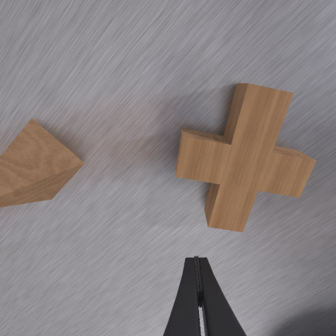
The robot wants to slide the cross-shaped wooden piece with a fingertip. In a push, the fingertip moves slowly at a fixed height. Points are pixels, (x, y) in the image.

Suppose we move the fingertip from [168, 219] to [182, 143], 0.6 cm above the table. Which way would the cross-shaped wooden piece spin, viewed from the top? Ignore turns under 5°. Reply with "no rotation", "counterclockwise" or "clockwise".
clockwise
